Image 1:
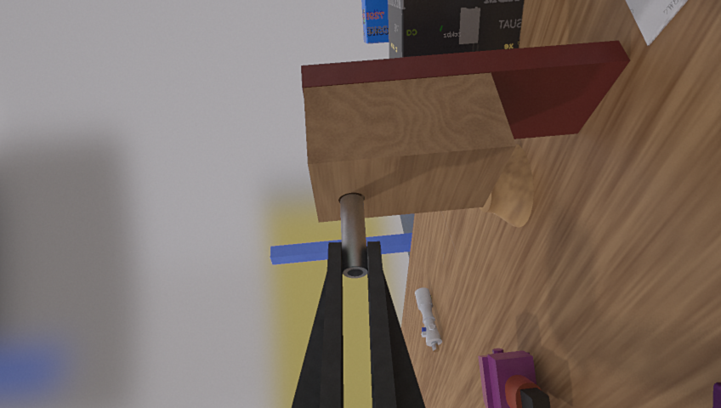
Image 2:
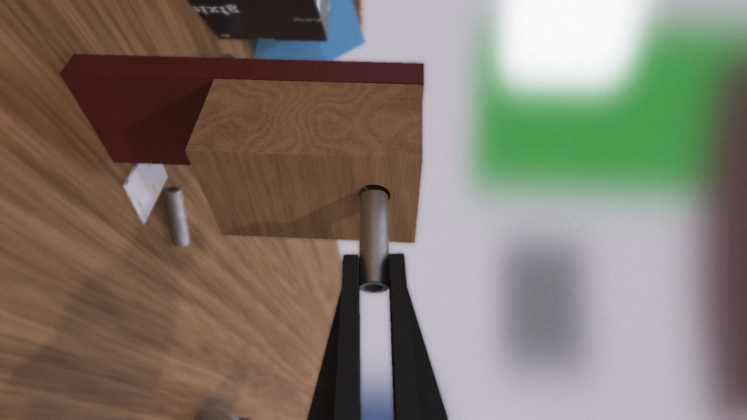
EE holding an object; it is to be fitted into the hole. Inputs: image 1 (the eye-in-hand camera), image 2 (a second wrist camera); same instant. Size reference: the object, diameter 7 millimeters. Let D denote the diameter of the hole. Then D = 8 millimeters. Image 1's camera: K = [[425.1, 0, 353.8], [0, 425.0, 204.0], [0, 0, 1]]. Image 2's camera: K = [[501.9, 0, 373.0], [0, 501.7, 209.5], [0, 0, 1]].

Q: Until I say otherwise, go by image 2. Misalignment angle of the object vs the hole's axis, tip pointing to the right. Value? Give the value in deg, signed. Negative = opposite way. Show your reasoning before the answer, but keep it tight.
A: Tip at (374, 197)
20 mm back along its center line: (373, 271)
If it were straight, that would be at (368, 266)
The difference has a component of 5.6 px to the right
At about 4.43 px/mm, that's 5.6 / 4.43 = 1.3 mm
Its rear end leans asin(1.3 / 20) = 4° that way, so its tip points to the left
Final answer: -4
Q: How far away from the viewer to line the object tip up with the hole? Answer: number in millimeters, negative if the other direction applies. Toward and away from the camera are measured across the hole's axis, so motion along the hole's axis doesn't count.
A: 0.0
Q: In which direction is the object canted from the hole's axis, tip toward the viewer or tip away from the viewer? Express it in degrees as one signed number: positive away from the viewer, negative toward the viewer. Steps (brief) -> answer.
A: If it were straight, the object would be seen about 51° from end-on
It's seen about 58° from end-on
Its rear end leans 58 - 51 = 7° away from the viewer, so its tip points toward the viewer
Final answer: -7
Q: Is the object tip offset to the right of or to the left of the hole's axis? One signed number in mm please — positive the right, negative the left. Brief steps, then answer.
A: Tip at (374, 197), hole at (374, 195)
Gap along the axis ≈ 0.7 mm
Pushed straight in, it lands at (374, 195)
Its miss has a component of 0.0 px to the right
Scale that way ≈ 4.02 px/mm
Offset = 0.0 / 4.02 = 0.0 mm
Final answer: 0.0
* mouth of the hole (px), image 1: (351, 199)
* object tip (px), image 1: (351, 201)
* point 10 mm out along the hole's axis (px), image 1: (355, 229)
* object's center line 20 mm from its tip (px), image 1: (354, 259)
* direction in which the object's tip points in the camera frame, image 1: [-0.04, -0.80, 0.59]
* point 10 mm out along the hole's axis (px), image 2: (371, 227)
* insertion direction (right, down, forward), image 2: [0.06, -0.79, 0.61]
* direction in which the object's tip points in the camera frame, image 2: [0.00, -0.86, 0.50]
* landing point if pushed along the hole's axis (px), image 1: (351, 199)
